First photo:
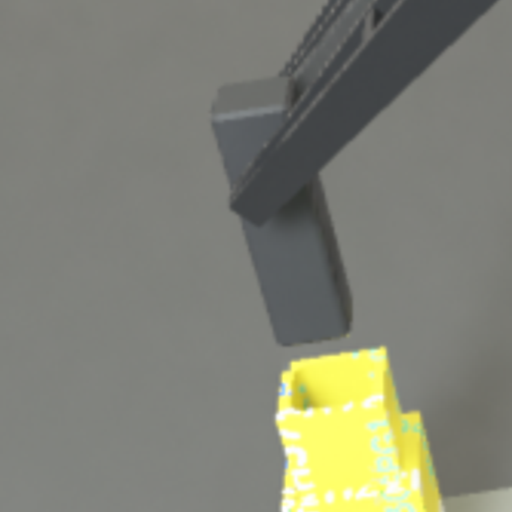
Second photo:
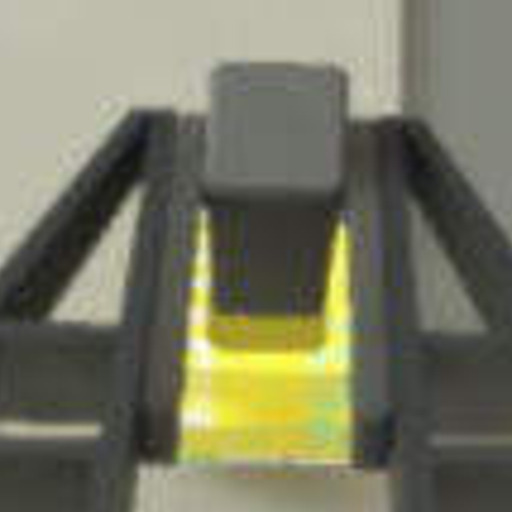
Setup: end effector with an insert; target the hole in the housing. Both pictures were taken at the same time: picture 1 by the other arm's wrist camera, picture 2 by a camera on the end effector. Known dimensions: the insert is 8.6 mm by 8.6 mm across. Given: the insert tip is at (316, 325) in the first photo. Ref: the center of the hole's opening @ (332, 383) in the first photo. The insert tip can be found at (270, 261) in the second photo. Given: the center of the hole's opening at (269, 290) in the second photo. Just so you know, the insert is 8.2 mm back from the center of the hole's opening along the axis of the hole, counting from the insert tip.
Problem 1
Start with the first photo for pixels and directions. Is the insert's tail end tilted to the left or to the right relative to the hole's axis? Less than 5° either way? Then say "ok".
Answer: ok
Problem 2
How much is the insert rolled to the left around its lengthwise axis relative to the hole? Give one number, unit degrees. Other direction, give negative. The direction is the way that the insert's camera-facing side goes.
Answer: 0
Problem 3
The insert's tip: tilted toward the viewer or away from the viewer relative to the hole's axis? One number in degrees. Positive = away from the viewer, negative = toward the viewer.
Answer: 0
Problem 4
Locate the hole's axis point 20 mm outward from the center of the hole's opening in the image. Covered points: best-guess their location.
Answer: (292, 236)
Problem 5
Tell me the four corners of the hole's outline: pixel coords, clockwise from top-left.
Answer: (293, 367), (374, 354), (372, 400), (288, 413)
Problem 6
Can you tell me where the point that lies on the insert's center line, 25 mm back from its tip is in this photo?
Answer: (261, 128)
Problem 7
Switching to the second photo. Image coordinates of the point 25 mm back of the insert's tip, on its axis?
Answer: (276, 148)
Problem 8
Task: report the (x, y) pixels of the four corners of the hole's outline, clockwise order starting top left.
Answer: (208, 226), (334, 229), (331, 355), (201, 352)
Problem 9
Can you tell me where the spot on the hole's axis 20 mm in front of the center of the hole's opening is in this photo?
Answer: (271, 214)
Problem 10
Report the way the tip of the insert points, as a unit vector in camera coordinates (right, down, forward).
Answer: [-0.07, 0.43, 0.90]
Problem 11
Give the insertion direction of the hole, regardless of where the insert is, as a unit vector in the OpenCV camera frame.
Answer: [-0.07, 0.42, 0.90]
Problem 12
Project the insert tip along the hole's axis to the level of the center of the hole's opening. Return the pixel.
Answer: (269, 289)
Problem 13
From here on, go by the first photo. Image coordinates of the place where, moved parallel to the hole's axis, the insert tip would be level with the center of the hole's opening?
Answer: (332, 383)
